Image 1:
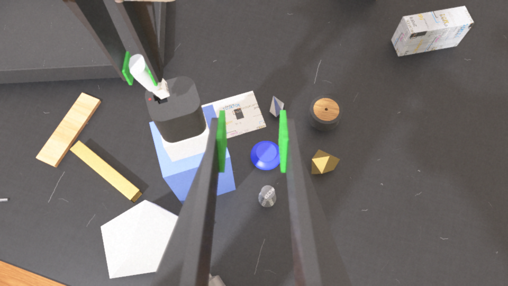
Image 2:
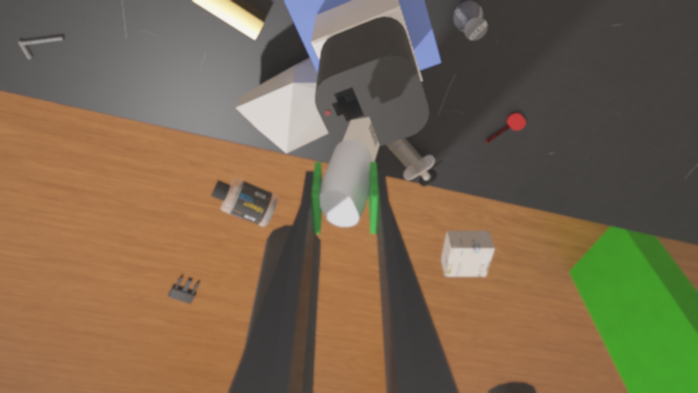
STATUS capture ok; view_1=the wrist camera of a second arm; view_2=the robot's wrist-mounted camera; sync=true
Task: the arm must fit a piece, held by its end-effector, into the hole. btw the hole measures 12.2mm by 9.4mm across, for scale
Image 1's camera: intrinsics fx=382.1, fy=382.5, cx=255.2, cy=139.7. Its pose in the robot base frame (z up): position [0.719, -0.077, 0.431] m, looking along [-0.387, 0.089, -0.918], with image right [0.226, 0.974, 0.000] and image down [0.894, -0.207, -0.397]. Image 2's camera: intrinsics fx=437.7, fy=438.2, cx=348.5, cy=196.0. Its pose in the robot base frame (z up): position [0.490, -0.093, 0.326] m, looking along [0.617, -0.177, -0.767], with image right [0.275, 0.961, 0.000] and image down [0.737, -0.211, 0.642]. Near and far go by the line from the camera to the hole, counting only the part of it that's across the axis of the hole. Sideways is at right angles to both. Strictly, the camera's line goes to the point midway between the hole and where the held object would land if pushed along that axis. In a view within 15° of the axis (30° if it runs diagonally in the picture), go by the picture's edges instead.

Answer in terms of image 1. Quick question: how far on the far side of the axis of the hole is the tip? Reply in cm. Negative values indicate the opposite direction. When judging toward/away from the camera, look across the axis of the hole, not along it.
-0.5
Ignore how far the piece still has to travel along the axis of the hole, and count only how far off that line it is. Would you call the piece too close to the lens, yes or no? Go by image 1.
Yes
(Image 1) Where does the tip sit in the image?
(164, 90)
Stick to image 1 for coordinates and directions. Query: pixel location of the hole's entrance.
(161, 96)
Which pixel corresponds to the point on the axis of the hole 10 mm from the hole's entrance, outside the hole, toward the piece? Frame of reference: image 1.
(158, 89)
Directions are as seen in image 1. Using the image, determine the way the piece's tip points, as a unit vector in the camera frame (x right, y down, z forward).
[0.24, 0.32, 0.92]
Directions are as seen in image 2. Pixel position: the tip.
(365, 132)
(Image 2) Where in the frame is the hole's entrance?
(349, 104)
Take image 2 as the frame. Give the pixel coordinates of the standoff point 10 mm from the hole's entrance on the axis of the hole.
(349, 118)
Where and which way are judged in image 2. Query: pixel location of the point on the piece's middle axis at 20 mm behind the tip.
(352, 169)
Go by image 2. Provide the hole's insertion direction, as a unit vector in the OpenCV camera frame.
[0.00, -0.64, 0.77]
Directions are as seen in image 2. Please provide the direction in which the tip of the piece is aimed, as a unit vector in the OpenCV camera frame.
[0.23, -0.69, 0.69]
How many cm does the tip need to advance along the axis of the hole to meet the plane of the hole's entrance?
1.4 cm
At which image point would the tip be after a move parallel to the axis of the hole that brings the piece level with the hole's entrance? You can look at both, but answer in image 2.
(364, 112)
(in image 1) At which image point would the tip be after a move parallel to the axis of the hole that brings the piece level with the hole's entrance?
(168, 100)
